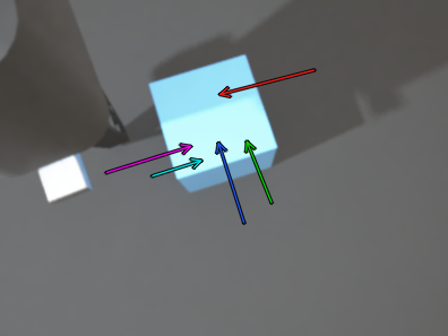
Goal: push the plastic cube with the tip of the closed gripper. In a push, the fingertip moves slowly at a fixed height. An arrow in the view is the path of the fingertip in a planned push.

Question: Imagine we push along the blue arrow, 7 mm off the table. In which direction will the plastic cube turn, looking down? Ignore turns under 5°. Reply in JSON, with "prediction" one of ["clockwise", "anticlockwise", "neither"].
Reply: {"prediction": "neither"}
